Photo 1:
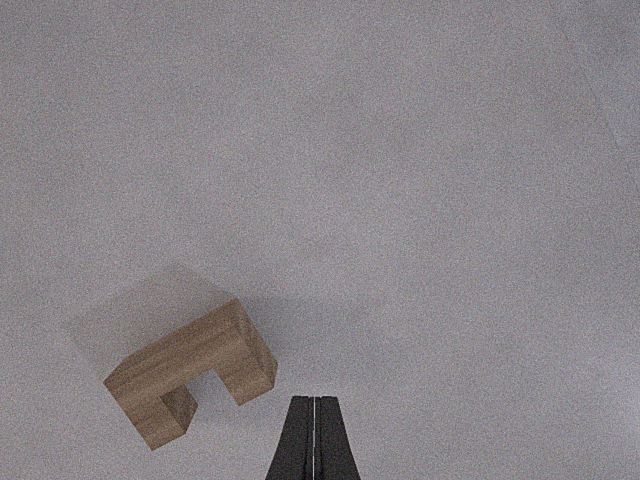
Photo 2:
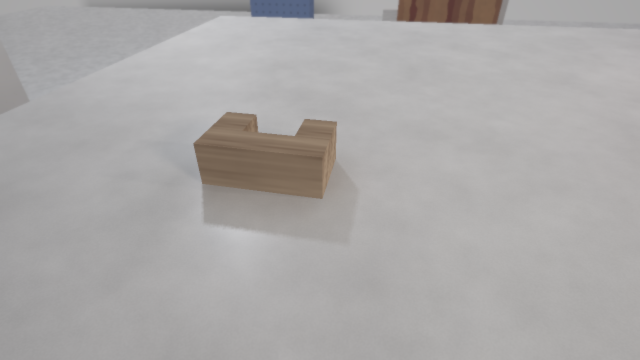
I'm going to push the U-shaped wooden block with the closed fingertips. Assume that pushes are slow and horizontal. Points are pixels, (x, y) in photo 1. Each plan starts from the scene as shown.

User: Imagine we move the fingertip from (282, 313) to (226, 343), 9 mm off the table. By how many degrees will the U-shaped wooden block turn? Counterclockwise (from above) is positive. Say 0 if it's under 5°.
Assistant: 0

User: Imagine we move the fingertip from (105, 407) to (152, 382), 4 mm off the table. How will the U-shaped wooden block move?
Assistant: It slides along with almost no turn.

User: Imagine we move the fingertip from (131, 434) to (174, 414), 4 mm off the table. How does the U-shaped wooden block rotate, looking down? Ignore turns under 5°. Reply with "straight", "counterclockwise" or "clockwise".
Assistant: counterclockwise

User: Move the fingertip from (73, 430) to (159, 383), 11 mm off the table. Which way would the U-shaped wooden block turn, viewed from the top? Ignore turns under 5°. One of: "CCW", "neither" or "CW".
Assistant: neither

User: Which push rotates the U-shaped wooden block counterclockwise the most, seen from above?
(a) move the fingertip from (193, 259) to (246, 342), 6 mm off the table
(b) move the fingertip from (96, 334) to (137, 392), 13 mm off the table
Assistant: (b)

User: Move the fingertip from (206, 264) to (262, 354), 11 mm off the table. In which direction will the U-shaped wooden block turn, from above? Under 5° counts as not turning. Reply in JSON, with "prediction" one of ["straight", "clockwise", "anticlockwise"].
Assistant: {"prediction": "clockwise"}

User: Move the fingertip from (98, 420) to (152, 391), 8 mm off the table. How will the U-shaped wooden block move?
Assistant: It slides along with almost no turn.
